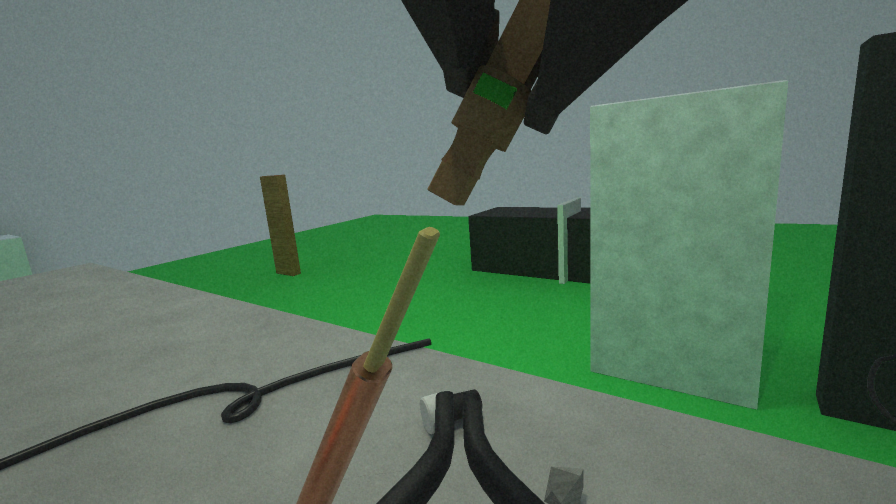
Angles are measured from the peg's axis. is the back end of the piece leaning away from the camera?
yes
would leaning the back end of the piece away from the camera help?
no
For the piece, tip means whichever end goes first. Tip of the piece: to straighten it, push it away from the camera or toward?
Away
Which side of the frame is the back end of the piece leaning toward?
Right
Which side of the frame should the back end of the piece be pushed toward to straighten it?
Left
